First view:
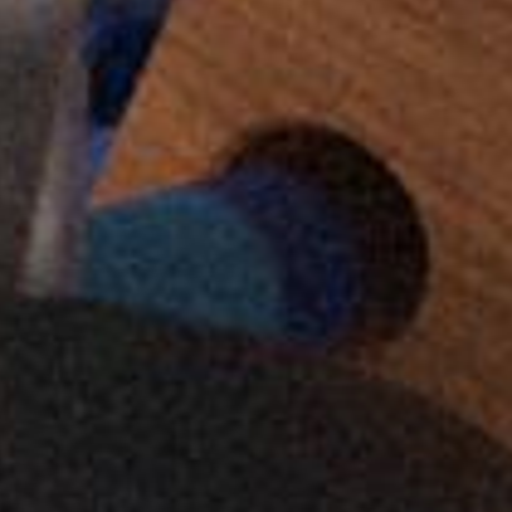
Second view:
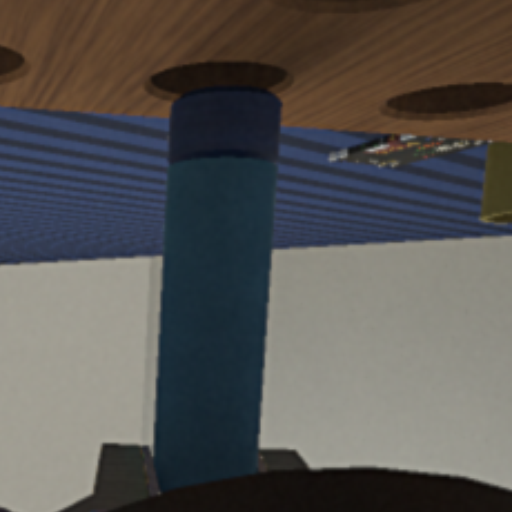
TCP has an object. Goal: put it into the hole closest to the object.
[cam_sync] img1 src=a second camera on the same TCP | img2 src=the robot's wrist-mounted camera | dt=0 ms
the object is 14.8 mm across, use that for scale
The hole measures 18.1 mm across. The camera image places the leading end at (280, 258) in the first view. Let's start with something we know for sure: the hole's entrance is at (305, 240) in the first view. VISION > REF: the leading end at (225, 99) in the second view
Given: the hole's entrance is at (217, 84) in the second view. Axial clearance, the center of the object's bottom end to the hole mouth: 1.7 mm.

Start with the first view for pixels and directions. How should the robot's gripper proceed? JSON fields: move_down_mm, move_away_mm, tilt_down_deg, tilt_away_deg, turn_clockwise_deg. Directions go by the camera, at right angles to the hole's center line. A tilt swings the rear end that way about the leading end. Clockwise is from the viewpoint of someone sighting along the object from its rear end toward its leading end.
{"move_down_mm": -0.8, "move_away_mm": -1.1, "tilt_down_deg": 0, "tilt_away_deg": 0, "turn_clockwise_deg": 0}
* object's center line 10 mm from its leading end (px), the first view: (182, 284)
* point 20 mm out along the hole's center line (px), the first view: (104, 293)
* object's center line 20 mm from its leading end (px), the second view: (216, 248)
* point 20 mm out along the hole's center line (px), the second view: (208, 235)
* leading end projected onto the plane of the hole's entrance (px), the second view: (226, 85)
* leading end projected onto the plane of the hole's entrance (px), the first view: (297, 253)
